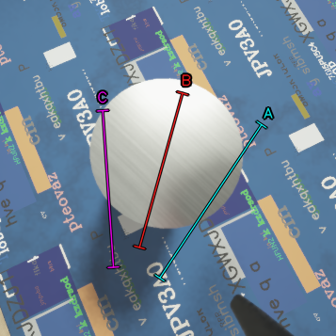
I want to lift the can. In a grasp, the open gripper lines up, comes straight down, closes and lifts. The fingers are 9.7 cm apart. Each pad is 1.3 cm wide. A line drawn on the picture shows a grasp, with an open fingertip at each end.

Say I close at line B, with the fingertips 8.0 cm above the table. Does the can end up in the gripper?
Yes
